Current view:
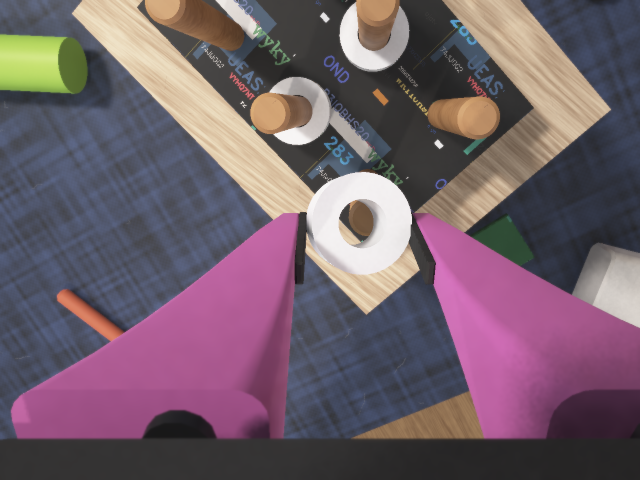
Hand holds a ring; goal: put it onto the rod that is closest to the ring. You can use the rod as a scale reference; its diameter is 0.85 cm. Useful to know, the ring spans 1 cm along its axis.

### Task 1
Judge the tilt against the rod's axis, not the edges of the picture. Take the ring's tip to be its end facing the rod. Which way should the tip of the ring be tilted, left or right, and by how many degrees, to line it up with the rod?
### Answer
Right, 13.1 degrees

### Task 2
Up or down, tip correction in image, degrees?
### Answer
Up 11.2°

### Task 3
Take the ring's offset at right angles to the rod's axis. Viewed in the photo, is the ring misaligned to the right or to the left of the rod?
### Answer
Left

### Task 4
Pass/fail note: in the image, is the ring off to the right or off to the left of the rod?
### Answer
Off to the left

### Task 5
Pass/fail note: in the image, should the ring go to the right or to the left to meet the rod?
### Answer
To the right
